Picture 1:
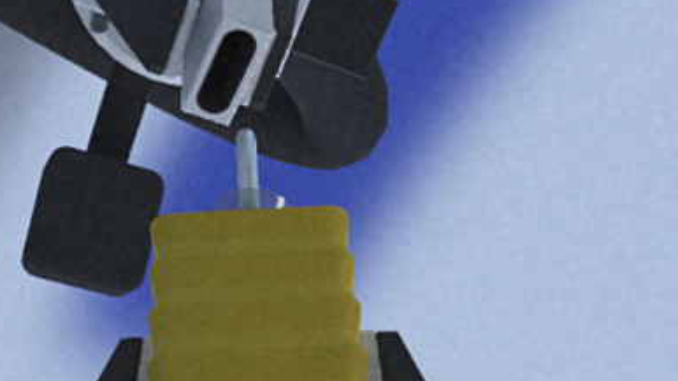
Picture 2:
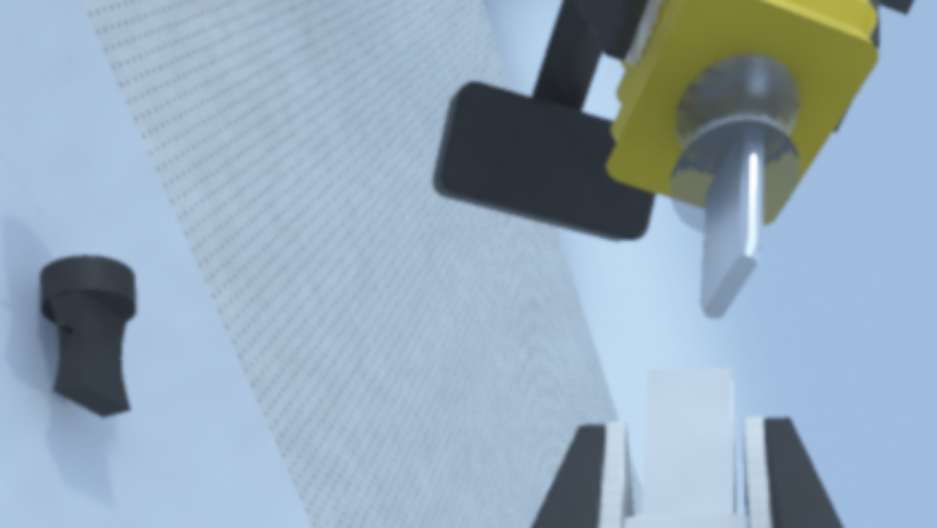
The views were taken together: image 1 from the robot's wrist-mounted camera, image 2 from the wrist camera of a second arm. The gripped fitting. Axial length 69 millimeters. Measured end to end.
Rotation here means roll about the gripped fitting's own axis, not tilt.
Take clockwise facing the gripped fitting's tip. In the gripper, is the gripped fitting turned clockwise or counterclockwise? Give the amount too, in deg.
0°
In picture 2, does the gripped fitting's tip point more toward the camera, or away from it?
toward
